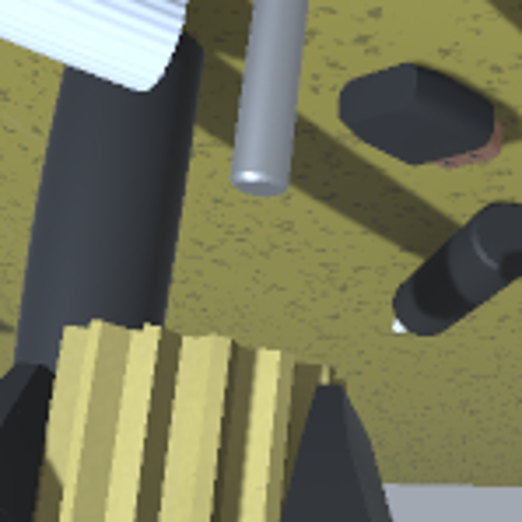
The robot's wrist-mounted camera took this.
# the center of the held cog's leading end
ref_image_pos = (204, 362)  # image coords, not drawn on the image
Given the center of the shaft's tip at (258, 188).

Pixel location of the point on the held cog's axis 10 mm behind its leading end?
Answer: (191, 467)

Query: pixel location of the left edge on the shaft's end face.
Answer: (235, 185)

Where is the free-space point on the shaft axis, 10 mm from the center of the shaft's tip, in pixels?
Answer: (248, 286)

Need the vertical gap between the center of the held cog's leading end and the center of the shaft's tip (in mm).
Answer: 17.8

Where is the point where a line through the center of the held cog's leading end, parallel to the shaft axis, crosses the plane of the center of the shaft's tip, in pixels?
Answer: (224, 186)

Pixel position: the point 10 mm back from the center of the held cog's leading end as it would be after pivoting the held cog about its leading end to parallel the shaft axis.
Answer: (194, 467)

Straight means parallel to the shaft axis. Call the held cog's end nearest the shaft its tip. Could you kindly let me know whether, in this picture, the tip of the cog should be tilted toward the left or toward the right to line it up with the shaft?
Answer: The tip should be tilted toward the left.

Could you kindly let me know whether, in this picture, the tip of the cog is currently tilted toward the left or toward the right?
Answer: The tip is tilted toward the right.

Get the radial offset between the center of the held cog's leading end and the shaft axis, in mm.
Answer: 3.4
